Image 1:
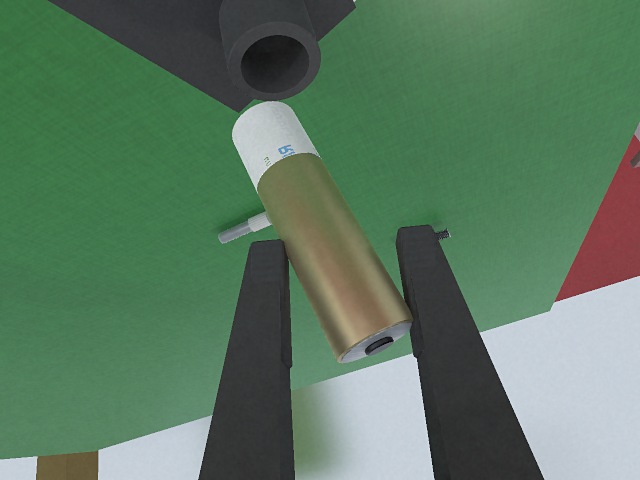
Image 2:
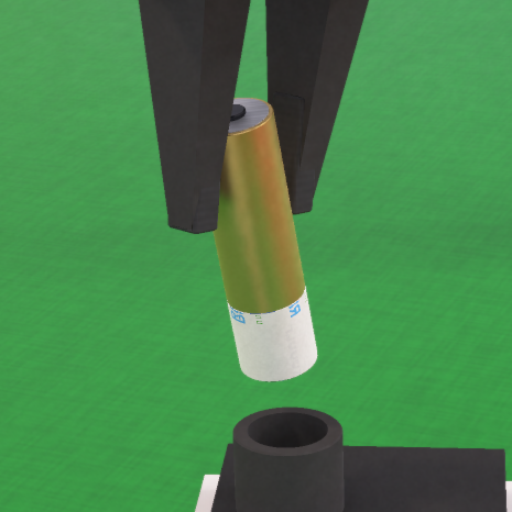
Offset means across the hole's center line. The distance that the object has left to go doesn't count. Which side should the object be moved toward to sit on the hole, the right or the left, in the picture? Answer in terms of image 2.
right

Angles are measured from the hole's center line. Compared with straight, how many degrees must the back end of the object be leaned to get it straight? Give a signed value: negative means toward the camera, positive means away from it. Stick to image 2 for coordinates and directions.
+9°

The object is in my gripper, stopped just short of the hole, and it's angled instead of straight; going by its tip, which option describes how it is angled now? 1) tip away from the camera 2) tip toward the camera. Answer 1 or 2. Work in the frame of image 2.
1

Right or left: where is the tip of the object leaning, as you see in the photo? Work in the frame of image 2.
right

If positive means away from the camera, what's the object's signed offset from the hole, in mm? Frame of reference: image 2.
+10.5 mm

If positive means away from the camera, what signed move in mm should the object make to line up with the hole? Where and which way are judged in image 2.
-10.5 mm
